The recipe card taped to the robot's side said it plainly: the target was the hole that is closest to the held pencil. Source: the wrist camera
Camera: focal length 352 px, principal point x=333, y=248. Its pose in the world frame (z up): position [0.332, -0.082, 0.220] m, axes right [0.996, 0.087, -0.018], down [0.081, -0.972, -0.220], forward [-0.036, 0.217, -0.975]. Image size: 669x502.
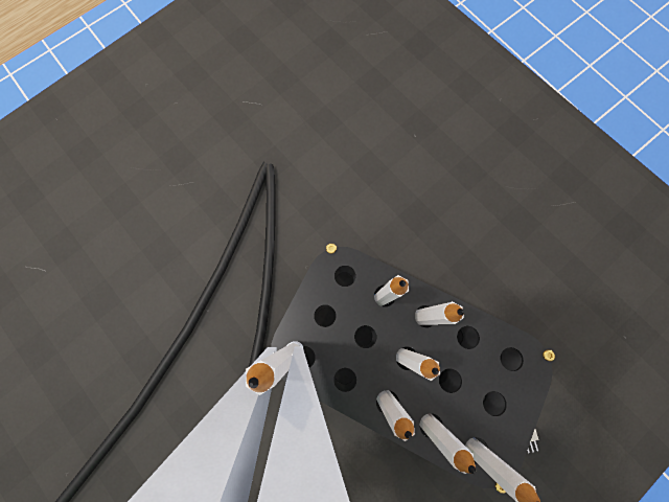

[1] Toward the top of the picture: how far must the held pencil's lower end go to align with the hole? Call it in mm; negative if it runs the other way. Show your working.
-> Leading end at x=295, y=349, hole at x=304, y=357
Gap along the axis ≈ 1.9 mm
Pushed straight in, it lands at x=295, y=349
Its miss has a component of 8.1 px toward the top of the picture
Scale that way ≈ 2.17 px/mm
Offset = 8.1 / 2.17 = 3.7 mm
Answer: -3.7
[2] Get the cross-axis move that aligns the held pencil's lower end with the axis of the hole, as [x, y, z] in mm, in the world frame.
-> [4.4, -3.4, 0.0]
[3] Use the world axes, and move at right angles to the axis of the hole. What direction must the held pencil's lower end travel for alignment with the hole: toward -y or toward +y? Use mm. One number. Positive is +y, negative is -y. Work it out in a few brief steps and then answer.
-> Move to the right ≈ 4.1 mm, along [1.00, 0.09, 0.00]
Move toward the bottom of the picture ≈ 3.7 mm, along [0.09, -1.00, 0.00]
y: 4.1 × 0.09 + 3.7 × -1.0 = -3.3 mm
Answer: -3.3
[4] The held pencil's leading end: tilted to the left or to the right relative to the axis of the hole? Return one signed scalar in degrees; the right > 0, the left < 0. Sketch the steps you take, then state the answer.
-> Leading end at x=295, y=349
50 mm back along its center line: x=280, y=361
If it were straight, that would be at x=277, y=358
The difference has a component of 3.5 px to the right
At about 2.95 px/mm, that's 3.5 / 2.95 = 1.2 mm
Its tail end leans asin(1.2 / 50) = 1° that way, so its leading end points to the left
Answer: -1
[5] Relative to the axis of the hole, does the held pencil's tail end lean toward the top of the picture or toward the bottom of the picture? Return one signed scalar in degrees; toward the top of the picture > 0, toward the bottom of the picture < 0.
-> -1
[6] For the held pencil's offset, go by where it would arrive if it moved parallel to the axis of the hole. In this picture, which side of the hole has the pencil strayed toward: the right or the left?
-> It has strayed toward the left.
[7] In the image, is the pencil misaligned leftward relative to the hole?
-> Yes
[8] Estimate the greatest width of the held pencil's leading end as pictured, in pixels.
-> 13 px
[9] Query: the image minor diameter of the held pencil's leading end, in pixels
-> 13 px
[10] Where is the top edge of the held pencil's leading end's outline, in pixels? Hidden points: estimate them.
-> x=295, y=343
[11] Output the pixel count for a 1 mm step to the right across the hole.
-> 2.1
